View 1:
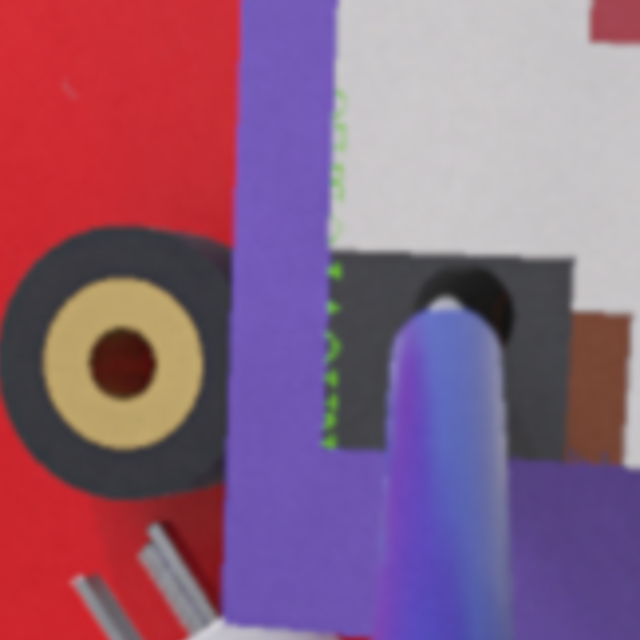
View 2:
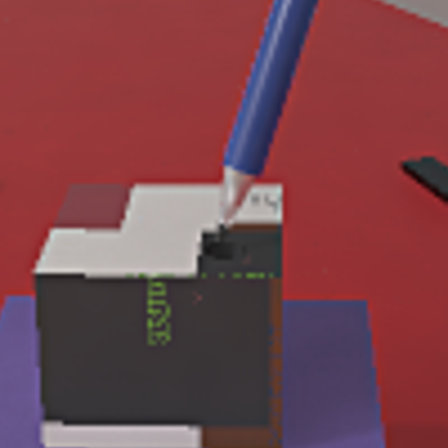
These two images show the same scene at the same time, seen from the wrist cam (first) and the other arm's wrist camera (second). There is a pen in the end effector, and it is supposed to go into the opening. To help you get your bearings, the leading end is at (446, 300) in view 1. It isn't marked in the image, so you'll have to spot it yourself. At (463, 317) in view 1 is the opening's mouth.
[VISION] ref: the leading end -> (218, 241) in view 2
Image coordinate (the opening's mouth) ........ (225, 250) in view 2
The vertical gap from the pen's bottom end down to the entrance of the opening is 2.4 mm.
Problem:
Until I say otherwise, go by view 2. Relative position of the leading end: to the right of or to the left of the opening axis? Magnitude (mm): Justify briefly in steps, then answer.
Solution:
Leading end at (218, 241), opening at (225, 250)
Gap along the axis ≈ 2.4 mm
Pushed straight in, it lands at (218, 252)
Its miss has a component of 6.4 px to the left
Scale that way ≈ 4.72 px/mm
Offset = 6.4 / 4.72 = 1.4 mm
So: 1.4 mm left
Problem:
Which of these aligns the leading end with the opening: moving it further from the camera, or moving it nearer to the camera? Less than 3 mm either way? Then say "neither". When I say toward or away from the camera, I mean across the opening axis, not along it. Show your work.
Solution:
View 2: leading end at (218, 241), opening at (225, 250)
View 1: leading end at (446, 300), opening at (463, 317)
Let g be the gap along the axis, d the offset away from view 2's camera, and s the offset to the right in view 2
s ≈ -1.4 mm
In view 2 it looks 1.7 mm out along the axis: 0.91 g + 0.42 d = 1.7
In view 1 it looks 1.6 mm out along the axis: 0.21 g - 0.97 d - 0.08 s = 1.6
Solving: g = 2.3 mm, d = -1.0 mm
So: neither
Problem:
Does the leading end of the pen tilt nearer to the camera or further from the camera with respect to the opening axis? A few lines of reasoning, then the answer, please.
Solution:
If it were straight, the pen would be seen about 65° from end-on
It's seen about 78° from end-on
Its tail end leans 78 - 65 = 13° further from the camera, so its leading end points nearer to the camera
So: Nearer
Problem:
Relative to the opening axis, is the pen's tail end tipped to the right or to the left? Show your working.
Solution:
Leading end at (218, 241)
30 mm back along its center line: (262, 107)
If it were straight, that would be at (217, 107)
The difference has a component of 45.5 px to the right
At about 4.84 px/mm, that's 45.5 / 4.84 = 9.4 mm
Its tail end leans asin(9.4 / 30) = 18° that way, so its leading end points to the left
So: Right
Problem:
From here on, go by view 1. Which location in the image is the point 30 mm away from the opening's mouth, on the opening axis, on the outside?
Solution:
(380, 311)
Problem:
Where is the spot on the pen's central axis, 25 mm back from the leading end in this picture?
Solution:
(446, 396)
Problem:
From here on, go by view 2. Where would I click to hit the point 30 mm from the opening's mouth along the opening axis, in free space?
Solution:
(223, 116)
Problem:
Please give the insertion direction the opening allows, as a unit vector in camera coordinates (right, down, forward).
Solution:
[0.01, 0.95, 0.31]
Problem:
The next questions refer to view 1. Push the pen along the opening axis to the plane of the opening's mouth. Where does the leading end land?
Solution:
(452, 301)
